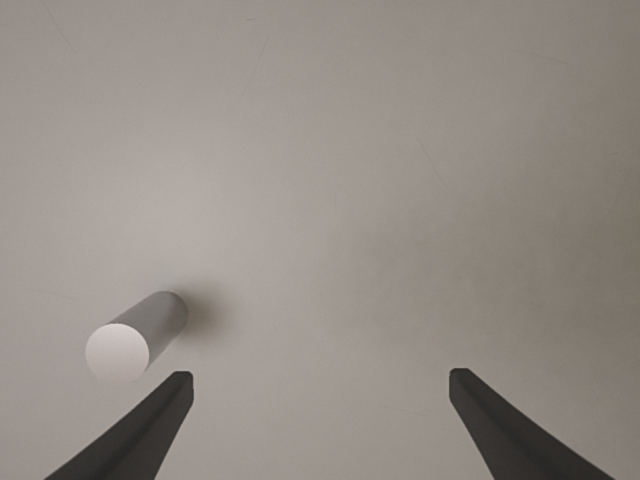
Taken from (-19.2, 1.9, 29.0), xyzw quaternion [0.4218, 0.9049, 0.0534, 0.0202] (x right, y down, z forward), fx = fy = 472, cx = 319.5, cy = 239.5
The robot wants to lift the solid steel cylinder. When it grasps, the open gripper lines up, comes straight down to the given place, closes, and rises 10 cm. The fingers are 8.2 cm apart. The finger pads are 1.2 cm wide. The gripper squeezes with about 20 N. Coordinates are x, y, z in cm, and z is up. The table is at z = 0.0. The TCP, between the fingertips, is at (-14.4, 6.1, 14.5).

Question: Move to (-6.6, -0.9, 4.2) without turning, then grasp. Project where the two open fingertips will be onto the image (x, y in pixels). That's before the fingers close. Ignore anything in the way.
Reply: (49, 332) and (202, 330)

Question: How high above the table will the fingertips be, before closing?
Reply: 4.2 cm

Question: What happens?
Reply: It's held firmly, and lifts cleanly.
